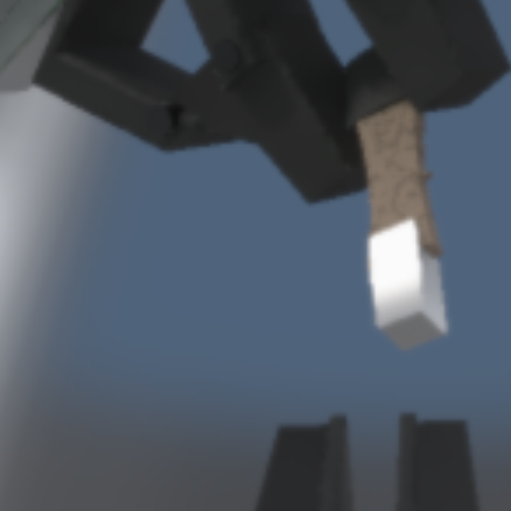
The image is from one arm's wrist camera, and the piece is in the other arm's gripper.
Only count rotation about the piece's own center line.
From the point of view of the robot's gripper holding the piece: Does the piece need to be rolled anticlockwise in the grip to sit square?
No
